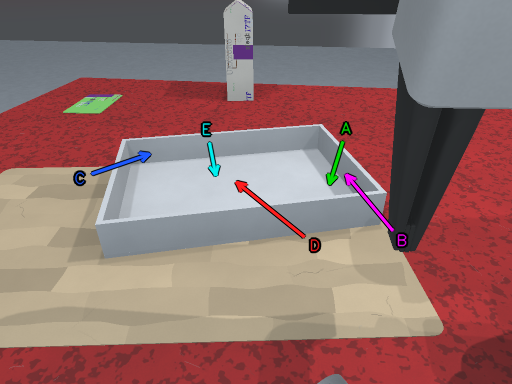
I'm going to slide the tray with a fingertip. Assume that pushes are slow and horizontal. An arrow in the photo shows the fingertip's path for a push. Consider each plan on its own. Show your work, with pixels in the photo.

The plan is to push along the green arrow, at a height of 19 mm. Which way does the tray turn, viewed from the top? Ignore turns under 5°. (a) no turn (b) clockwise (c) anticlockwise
Center of mass: [236, 183]
Path: [342, 142] to [329, 183]
Looking along the push, its line passes 79 mm left of the center of mass.
Pushing on the left turns it clockwise.
Answer: b

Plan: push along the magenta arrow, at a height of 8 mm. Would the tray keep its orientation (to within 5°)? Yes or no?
Center of mass: [236, 183]
Path: [392, 230] to [346, 175]
Looking along the push, its line passes 100 mm right of the center of mass.
Pushing on the right turns it counterclockwise.
Answer: No

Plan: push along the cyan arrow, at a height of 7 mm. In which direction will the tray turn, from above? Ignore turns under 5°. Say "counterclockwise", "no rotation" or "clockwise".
Center of mass: [236, 183]
Path: [209, 143] to [215, 174]
Looking along the push, its line passes 17 mm right of the center of mass.
Pushing on the right turns it counterclockwise.
Answer: counterclockwise
